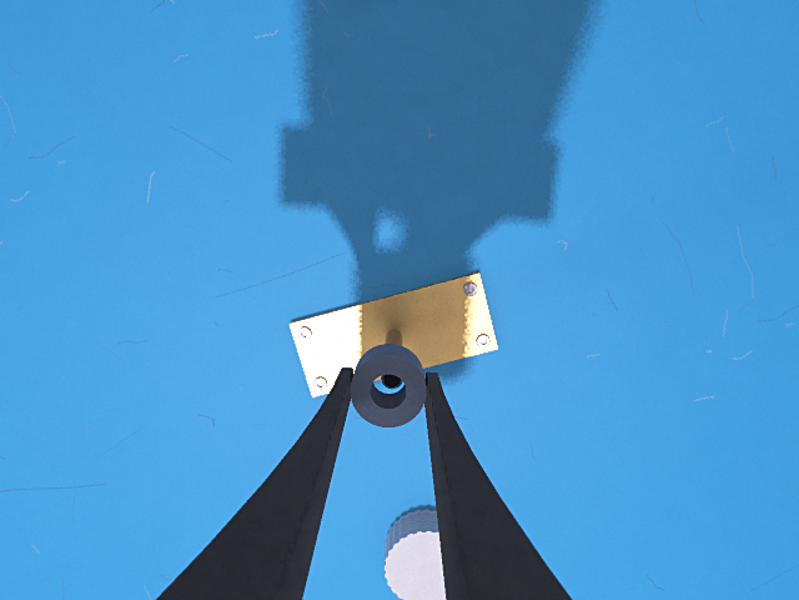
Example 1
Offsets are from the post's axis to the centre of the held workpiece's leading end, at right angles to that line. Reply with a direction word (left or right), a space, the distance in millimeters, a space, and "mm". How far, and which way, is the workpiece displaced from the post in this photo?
left 0.9 mm

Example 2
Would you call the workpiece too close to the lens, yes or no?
Yes

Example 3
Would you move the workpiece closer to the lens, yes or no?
No
